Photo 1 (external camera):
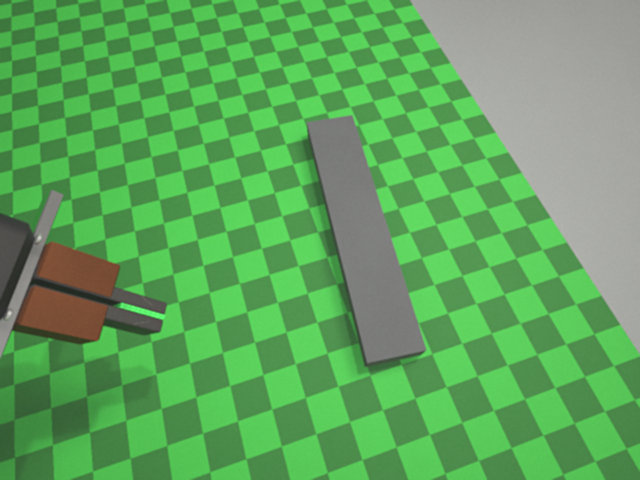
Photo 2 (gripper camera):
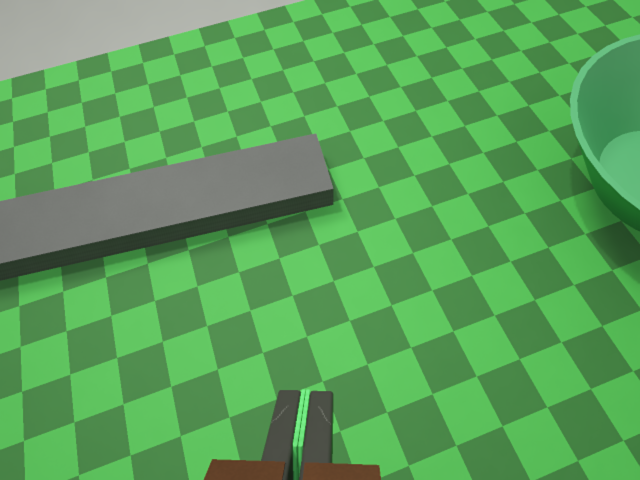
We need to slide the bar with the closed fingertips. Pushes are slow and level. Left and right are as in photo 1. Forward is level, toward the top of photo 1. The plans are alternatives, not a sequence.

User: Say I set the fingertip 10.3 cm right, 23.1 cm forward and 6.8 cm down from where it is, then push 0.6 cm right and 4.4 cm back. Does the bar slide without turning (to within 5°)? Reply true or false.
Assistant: true

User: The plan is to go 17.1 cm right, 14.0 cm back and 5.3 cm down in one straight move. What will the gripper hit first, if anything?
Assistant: The bowl

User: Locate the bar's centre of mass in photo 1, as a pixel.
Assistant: [357, 226]

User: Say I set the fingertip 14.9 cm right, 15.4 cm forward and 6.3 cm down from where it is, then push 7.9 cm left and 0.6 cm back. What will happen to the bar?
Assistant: It slides, and turns counterclockwise by about 35° (seen from above).
